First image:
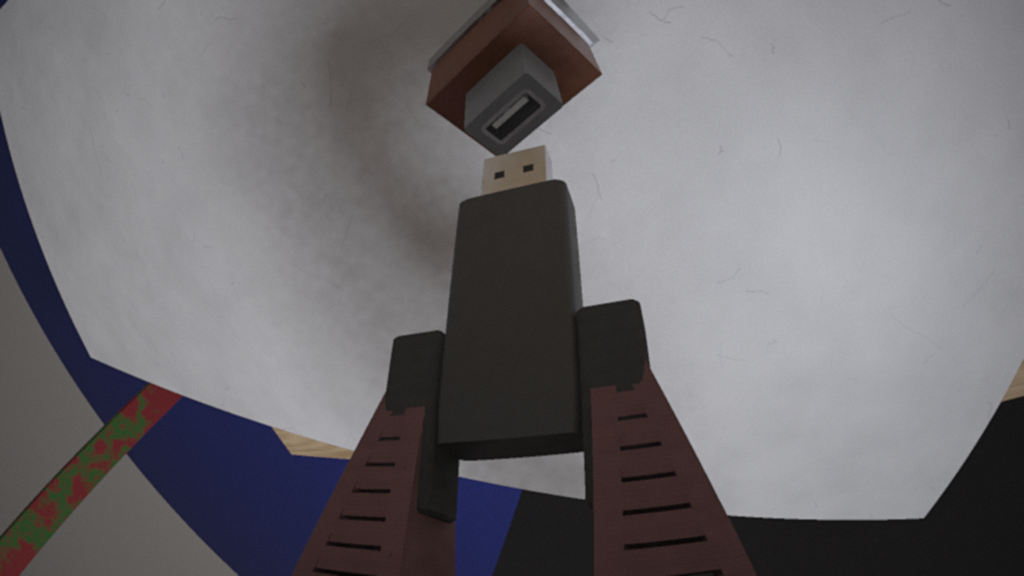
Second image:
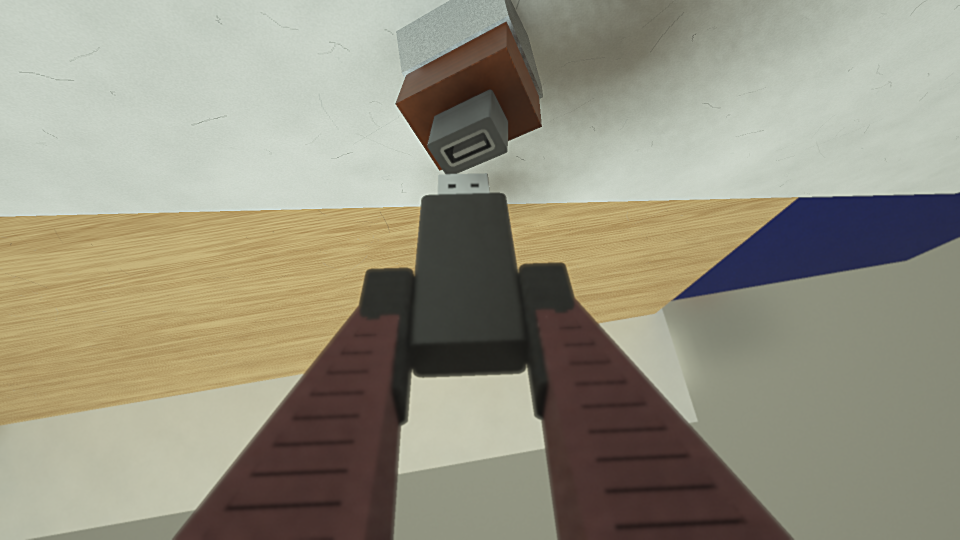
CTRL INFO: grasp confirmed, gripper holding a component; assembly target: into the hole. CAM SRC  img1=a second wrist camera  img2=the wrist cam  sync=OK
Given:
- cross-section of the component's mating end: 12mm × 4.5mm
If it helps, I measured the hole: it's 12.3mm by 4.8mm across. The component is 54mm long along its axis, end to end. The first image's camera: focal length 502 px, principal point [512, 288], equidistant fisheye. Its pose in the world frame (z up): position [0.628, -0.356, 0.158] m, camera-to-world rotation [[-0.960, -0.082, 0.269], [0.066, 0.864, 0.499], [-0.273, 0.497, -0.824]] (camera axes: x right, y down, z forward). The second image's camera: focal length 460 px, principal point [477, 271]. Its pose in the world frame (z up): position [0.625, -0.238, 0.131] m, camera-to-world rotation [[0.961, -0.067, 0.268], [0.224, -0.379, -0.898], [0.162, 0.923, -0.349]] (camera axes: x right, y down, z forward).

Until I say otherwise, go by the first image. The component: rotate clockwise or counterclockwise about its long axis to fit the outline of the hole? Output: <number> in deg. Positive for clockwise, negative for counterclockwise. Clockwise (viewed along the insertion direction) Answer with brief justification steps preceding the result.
Across its tip, its midline runs from [487, 167] to [548, 152]
Matched to the hole, that would run from [495, 176] to [541, 142]
So it's rolled about 27° clockwise
=> -27
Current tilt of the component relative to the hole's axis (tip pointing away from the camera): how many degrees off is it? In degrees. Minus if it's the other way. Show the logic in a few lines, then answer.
If it were straight, the component would be seen about 36° from end-on
It's seen about 41° from end-on
Its back end leans 41 - 36 = 5° farther from the camera, so its tip points closer to the camera
=> -5
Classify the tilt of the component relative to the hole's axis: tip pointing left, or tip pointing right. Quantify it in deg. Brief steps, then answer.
Tip at [517, 159]
50 mm back along its center line: [514, 422]
If it were straight, that would be at [541, 408]
The difference has a component of 29.1 px left
At about 8.03 px/mm, that's 29.1 / 8.03 = 3.6 mm
Its back end leans asin(3.6 / 50) = 4° that way, so its tip points right
=> right, 4°
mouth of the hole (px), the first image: [513, 117]
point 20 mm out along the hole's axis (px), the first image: [518, 173]
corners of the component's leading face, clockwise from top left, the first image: [483, 158], [545, 143], [552, 161], [491, 175]
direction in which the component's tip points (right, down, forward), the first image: [0.02, -0.82, 0.57]
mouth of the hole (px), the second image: [467, 148]
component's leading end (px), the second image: [463, 181]
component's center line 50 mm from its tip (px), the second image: [468, 341]
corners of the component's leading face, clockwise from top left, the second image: [438, 174], [487, 172], [487, 188], [439, 190]
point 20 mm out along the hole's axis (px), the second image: [462, 192]
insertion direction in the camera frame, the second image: [0.05, -0.71, 0.70]
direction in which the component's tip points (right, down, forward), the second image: [-0.04, -0.67, 0.74]
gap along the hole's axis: 15.5 mm
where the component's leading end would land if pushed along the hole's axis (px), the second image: [467, 148]
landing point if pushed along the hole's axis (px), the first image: [513, 117]
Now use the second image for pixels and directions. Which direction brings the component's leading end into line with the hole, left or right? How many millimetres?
right, 0.1 mm
